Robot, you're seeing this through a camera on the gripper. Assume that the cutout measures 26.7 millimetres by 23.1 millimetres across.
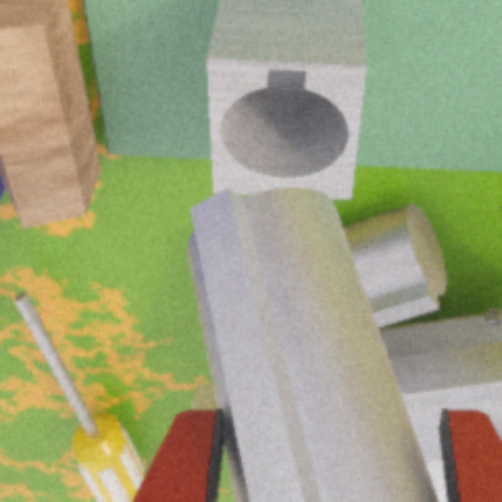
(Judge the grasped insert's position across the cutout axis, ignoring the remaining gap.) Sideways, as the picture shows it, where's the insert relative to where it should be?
Too far left
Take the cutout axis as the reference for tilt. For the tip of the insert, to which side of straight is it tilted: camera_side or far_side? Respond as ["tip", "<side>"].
["tip", "camera_side"]
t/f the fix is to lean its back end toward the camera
true
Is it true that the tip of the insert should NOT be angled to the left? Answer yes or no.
yes
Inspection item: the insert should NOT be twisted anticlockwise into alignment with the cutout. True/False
True
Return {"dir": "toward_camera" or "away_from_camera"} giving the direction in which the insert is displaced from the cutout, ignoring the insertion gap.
{"dir": "toward_camera"}
